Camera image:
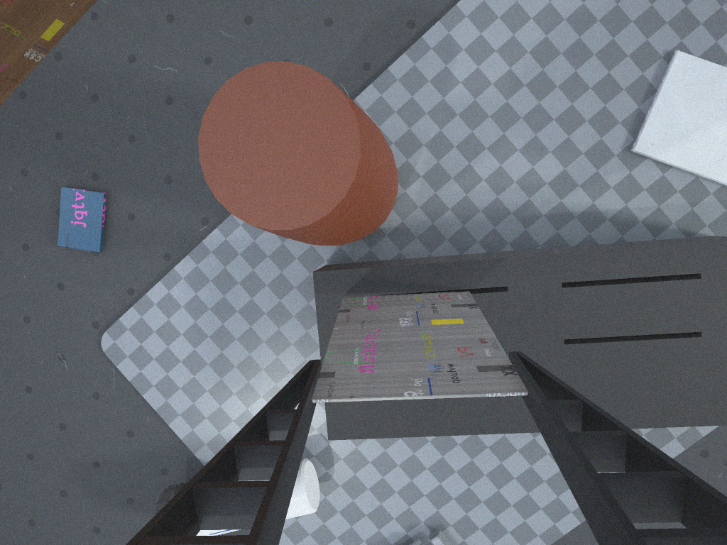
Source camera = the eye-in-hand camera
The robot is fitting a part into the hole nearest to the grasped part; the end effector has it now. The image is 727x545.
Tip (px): [405, 295]
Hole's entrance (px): [442, 293]
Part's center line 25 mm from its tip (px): [408, 315]
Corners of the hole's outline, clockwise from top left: [378, 295], [507, 286], [507, 291], [379, 300]
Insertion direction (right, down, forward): [0.09, -0.10, 0.99]
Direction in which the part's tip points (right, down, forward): [0.05, -0.25, 0.97]
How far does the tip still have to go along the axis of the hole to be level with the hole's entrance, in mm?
Hard to tell when looking along the axis: about 0 to 16 mm. A look from the side would settle it.
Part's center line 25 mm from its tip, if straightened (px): [405, 305]
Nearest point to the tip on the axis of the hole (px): [443, 294]
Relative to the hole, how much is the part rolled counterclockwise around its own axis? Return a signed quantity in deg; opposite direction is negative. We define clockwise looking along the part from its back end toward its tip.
-1.4
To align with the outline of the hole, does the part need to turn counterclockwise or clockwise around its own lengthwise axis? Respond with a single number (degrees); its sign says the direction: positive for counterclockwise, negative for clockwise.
1.4
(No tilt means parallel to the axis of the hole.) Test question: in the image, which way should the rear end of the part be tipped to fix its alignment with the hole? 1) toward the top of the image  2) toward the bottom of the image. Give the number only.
1
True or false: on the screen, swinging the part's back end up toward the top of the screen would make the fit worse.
False
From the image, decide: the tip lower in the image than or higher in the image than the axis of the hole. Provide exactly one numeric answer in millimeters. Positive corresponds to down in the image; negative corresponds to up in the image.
0.6
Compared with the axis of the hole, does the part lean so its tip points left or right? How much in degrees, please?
2.1° left
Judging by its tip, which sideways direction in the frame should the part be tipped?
Right
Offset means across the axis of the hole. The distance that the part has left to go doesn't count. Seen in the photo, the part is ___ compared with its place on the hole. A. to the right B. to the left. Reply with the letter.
B
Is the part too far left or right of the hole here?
left
